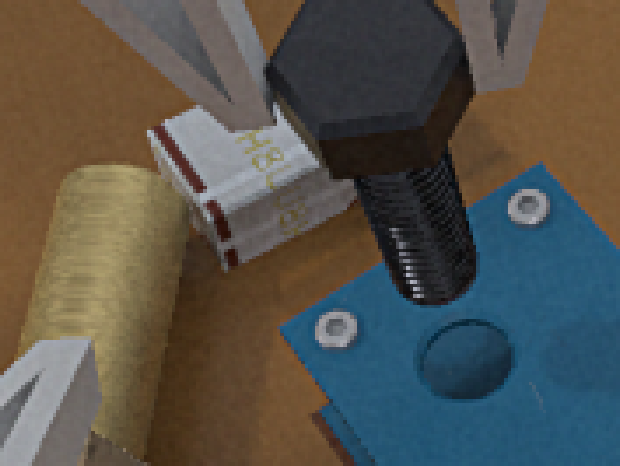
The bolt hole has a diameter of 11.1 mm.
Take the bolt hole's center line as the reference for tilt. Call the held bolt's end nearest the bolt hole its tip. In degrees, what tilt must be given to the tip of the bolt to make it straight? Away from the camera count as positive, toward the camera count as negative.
-4.4°
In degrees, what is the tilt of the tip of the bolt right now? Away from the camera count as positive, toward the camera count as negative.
+4.4°
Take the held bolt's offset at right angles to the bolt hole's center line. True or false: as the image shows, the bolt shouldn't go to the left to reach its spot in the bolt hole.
True
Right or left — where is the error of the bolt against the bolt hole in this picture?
Left
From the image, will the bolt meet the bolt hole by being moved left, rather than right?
No
